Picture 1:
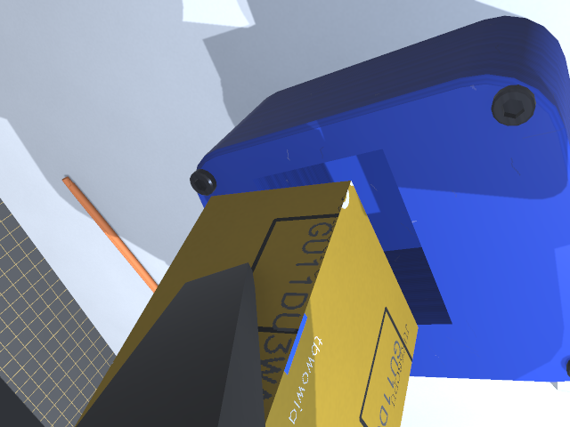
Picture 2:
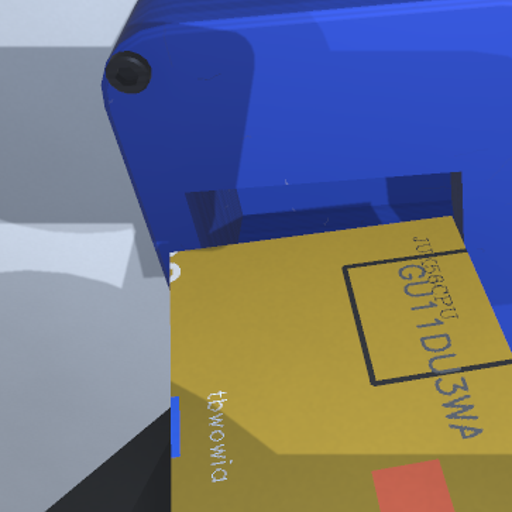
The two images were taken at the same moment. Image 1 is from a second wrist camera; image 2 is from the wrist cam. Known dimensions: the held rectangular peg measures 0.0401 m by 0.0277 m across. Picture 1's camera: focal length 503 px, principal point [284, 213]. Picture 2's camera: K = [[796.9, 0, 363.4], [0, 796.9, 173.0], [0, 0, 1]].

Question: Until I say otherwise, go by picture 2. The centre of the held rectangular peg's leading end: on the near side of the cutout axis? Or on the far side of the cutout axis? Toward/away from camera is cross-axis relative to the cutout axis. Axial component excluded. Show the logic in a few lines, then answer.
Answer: Picture 2: leading end at [316, 296], cutout at [333, 252]
Picture 1: leading end at [321, 260], cutout at [352, 251]
Let g be the gap along the axis, d the offset away from picture 2's camera, and s the offset to the right in picture 2
s ≈ -2.1 mm
In picture 2 it looks 6.8 mm out along the axis: 0.69 g + 0.72 d + 0.01 s = 6.8
In picture 1 it looks -4.7 mm across the axis (right is positive): -0.85 d + 0.53 s = -4.7
Solving: g = 5.5 mm, d = 4.2 mm
Answer: Far side
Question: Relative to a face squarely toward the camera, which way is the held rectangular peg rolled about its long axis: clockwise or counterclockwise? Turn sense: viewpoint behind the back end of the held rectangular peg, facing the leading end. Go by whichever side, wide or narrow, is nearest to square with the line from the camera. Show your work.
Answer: Across its leading end, its midline runs from [191, 314] to [436, 279]
Square to the camera, that would run from [194, 322] to [436, 270]
So it's rolled about 6° clockwise
Answer: Clockwise
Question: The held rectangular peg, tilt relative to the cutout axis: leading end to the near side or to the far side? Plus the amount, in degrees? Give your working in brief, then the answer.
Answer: If it were straight, the held rectangular peg would be seen about 47° from end-on
It's seen about 46° from end-on
Its back end leans 47 - 46 = 1° to the near side, so its leading end points to the far side
Answer: 1 degree to the far side
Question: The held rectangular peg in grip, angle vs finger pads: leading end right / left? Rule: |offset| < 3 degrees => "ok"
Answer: Left
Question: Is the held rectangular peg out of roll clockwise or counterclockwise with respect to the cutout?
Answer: Clockwise
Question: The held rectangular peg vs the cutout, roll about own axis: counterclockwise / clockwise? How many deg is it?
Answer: 6 degrees clockwise
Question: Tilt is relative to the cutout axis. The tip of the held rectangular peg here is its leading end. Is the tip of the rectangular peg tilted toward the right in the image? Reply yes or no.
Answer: no
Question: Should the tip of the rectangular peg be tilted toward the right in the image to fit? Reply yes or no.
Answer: yes
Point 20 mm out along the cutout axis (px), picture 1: [317, 324]
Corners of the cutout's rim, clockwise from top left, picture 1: [252, 179], [382, 148], [452, 324], [331, 326]
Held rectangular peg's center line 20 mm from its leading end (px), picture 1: [288, 351]
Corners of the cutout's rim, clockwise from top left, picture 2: [184, 192], [461, 171], [465, 305], [223, 321]
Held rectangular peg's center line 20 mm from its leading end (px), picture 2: [339, 403]
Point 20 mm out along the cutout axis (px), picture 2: [328, 354]
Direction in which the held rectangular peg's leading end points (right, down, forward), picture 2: [-0.19, -0.60, 0.78]
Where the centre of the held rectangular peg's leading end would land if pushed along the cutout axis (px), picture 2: [318, 270]
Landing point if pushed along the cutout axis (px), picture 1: [330, 242]
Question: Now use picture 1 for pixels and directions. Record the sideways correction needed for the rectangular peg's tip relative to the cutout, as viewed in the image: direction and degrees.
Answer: Right, 7°
